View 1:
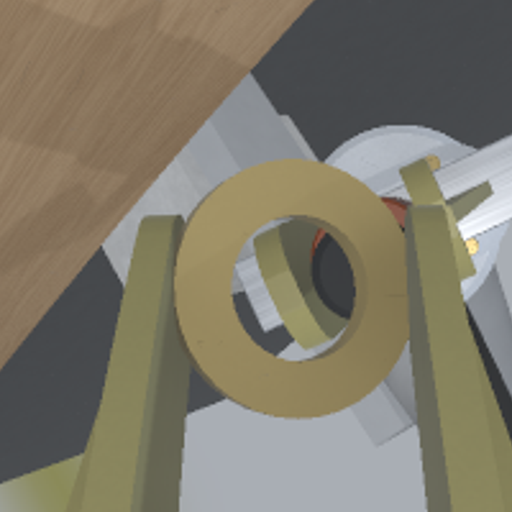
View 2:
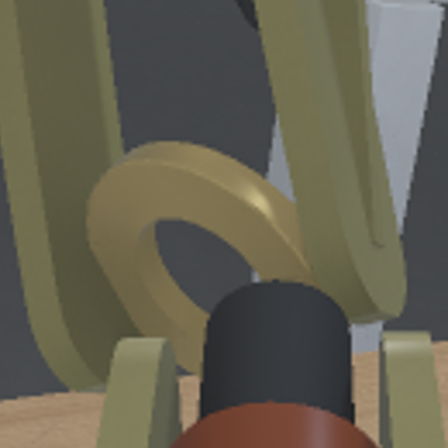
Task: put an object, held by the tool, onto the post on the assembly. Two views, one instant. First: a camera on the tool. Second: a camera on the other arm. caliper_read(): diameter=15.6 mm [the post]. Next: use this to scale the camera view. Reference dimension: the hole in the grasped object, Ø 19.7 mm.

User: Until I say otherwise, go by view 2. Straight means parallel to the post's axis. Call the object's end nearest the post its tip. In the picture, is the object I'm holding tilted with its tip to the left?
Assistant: Yes

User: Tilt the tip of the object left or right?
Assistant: Right

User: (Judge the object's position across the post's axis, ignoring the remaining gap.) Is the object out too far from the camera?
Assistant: Yes

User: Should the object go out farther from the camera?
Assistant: No

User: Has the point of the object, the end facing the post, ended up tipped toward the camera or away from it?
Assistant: Away from it

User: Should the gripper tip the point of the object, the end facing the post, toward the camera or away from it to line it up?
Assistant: Toward the camera

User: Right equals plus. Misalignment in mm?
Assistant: -8.7 mm

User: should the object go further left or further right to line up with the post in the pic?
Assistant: further right

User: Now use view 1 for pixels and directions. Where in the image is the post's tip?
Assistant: x=362, y=270

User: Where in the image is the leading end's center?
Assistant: x=290, y=289

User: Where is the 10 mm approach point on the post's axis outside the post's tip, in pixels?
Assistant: x=356, y=276

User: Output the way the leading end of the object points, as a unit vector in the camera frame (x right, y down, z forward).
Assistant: [-0.43, 0.13, 0.89]

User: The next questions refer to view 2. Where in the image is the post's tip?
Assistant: x=278, y=328

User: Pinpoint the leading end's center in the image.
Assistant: x=203, y=287

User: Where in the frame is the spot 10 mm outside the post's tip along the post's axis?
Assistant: x=279, y=271

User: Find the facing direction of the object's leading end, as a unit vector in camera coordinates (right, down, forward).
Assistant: [-0.50, 0.63, -0.59]

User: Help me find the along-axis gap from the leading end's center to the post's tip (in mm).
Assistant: 10.0

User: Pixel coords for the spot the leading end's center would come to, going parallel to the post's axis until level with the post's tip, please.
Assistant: x=197, y=344

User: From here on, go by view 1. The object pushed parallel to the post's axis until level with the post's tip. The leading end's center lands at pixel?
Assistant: x=301, y=282

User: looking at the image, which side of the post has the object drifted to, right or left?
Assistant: left

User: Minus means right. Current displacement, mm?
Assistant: 9.0 mm

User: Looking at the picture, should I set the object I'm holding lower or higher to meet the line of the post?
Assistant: higher
